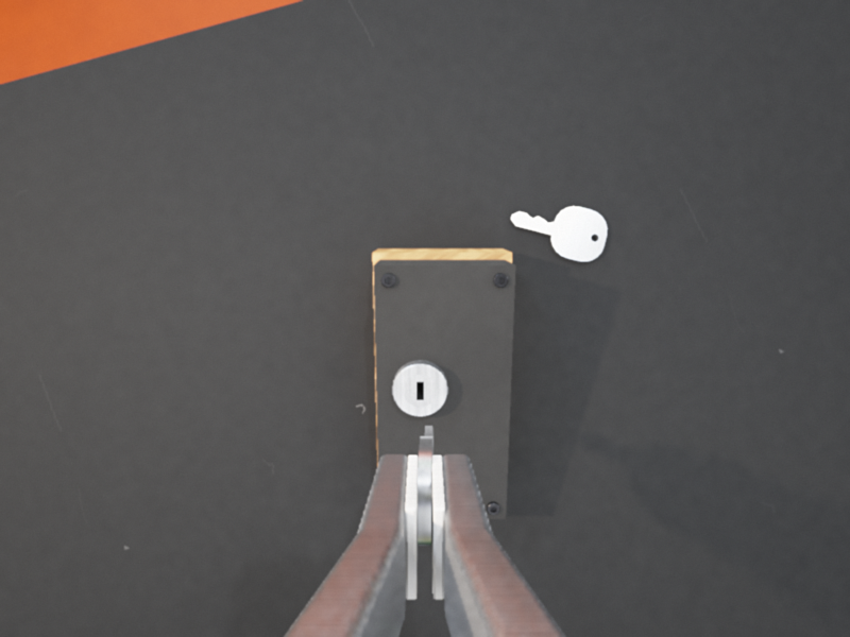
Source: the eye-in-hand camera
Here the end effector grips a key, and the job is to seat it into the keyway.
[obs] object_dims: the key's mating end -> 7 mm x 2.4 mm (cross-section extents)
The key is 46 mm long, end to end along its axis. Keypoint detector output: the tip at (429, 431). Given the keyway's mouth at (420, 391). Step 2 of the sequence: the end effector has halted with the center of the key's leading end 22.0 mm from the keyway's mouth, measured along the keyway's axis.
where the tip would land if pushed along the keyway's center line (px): (428, 406)
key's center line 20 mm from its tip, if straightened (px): (429, 460)
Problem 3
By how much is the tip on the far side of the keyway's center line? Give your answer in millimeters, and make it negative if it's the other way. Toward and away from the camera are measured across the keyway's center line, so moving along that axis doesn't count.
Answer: 6
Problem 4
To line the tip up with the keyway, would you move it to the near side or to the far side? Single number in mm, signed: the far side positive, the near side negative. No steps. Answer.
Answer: -6
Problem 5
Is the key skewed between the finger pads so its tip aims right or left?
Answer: right
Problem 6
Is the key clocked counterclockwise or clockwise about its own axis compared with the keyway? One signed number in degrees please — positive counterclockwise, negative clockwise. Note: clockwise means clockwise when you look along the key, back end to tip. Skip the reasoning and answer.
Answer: 0
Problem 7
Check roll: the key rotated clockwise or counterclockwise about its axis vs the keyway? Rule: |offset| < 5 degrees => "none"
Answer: none
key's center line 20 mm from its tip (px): (427, 462)
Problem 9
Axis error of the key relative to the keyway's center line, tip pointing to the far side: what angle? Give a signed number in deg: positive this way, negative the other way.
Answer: -1
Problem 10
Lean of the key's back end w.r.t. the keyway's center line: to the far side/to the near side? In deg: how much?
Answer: far side, 1 degree
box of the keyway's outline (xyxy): [416, 381, 423, 400]
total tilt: 2 degrees
